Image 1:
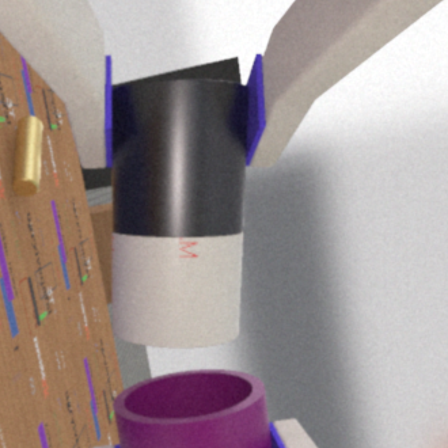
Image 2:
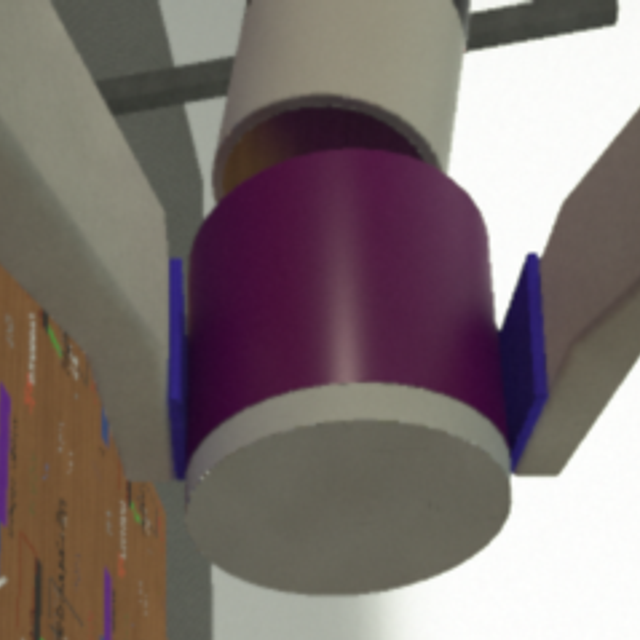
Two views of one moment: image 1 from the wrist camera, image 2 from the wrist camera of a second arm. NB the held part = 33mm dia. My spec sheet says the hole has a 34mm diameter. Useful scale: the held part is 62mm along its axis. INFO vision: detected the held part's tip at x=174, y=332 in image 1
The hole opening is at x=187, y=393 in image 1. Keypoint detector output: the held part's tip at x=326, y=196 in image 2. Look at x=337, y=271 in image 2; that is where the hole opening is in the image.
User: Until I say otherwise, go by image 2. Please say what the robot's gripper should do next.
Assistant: Swing the held part's back end 9.2° left, pivoting on its tip. Shift the held part 1.1 mm right and 3.2 mm closer to the camera. Then push it straight in.
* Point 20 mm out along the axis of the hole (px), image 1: x=176, y=320
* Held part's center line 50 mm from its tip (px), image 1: x=178, y=135
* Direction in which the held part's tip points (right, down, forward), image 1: [0.01, 0.97, 0.22]
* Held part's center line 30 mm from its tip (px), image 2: x=353, y=36
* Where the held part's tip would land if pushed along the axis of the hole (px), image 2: x=330, y=289
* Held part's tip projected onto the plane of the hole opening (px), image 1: x=183, y=390

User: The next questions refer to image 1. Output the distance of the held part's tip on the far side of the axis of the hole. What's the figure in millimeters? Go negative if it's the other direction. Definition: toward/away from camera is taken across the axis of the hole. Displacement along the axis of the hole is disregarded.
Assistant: 3.3

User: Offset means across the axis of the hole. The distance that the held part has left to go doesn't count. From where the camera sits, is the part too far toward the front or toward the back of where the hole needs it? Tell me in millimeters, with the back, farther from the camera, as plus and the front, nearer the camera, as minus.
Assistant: +3.3 mm
